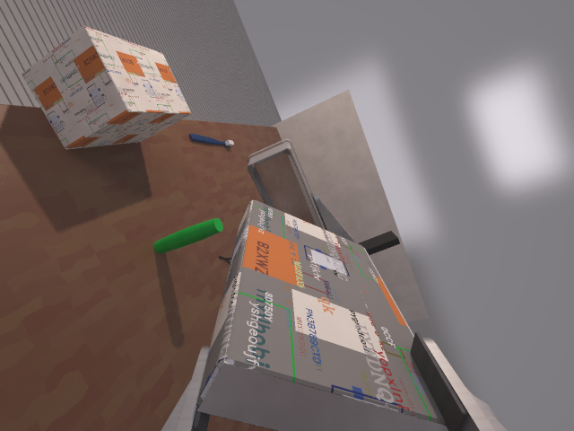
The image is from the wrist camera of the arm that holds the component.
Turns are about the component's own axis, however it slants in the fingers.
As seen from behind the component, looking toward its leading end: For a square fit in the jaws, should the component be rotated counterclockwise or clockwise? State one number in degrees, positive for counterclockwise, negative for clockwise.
+26
